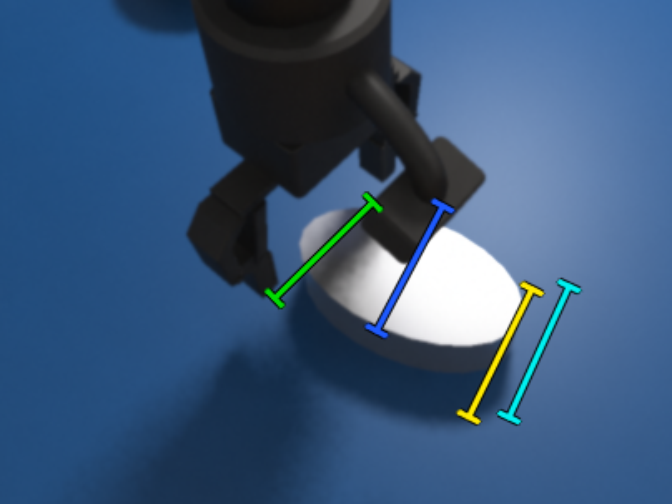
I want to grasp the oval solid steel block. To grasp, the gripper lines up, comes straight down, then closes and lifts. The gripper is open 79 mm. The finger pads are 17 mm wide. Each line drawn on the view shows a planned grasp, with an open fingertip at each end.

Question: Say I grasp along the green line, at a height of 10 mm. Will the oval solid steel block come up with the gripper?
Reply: No.
